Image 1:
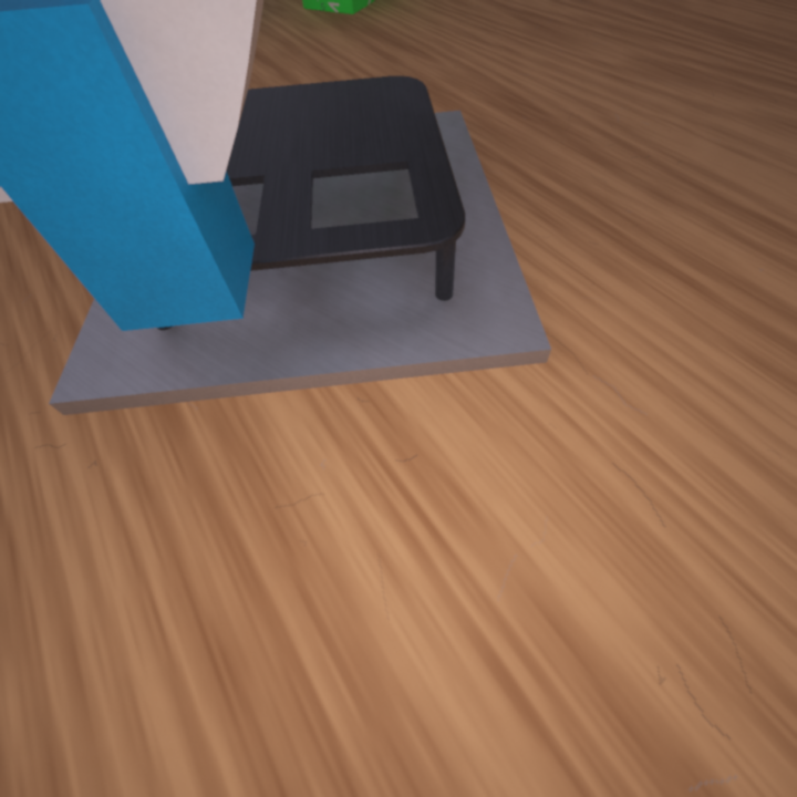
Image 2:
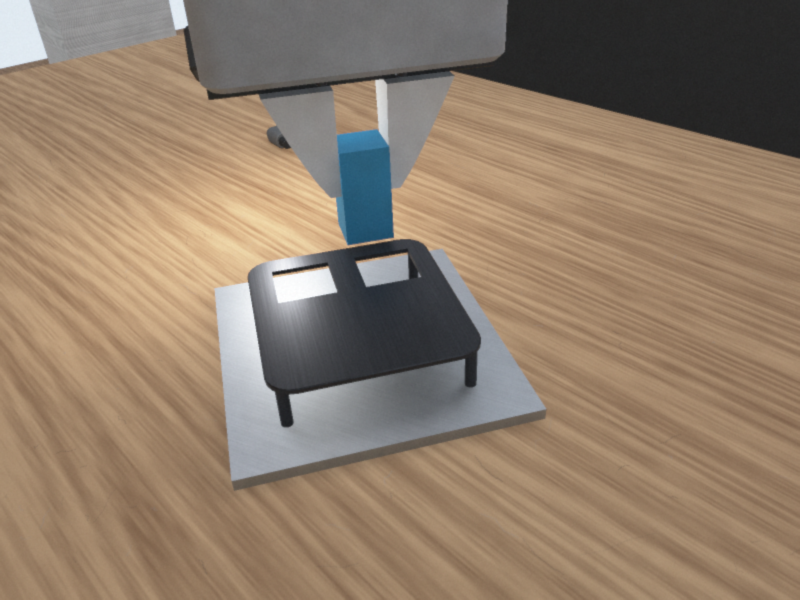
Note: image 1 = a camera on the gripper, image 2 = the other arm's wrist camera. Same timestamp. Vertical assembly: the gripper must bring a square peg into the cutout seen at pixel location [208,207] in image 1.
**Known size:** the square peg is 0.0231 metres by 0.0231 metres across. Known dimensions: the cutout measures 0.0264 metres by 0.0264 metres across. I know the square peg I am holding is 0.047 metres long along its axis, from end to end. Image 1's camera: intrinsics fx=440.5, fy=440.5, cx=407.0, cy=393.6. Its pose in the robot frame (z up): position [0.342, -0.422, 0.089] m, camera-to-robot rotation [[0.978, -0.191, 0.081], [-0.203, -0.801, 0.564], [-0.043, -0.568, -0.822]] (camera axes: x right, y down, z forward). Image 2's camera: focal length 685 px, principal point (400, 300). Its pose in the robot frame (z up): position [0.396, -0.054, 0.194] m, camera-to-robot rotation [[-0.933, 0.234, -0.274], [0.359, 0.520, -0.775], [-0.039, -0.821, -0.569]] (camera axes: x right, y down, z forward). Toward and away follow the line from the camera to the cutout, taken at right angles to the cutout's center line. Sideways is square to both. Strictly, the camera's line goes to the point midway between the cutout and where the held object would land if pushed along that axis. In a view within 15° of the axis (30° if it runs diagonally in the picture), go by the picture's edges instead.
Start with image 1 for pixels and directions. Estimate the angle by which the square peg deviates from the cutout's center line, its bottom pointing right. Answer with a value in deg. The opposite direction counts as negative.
0
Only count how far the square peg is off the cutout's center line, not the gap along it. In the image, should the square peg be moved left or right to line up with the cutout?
Right
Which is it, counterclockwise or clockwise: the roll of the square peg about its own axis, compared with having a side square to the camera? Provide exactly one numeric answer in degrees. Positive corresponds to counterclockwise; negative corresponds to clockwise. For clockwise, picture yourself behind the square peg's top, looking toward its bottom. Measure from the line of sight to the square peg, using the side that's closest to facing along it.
-28
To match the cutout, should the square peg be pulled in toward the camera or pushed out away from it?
Pushed out
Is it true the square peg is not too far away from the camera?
Yes
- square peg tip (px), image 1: (193, 284)
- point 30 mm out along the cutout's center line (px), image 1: (145, 69)
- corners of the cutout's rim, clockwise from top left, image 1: (166, 184), (264, 175), (255, 234), (143, 245)
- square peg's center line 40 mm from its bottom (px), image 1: (59, 51)
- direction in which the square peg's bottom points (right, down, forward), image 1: [0.04, 0.57, 0.82]
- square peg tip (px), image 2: (365, 230)
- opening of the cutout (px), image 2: (387, 266)
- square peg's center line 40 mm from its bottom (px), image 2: (359, 155)
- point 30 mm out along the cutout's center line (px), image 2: (384, 208)
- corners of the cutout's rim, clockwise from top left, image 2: (353, 257), (407, 248), (423, 276), (366, 286)
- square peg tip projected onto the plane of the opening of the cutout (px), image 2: (366, 235)
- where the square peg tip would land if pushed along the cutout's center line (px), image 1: (198, 294)
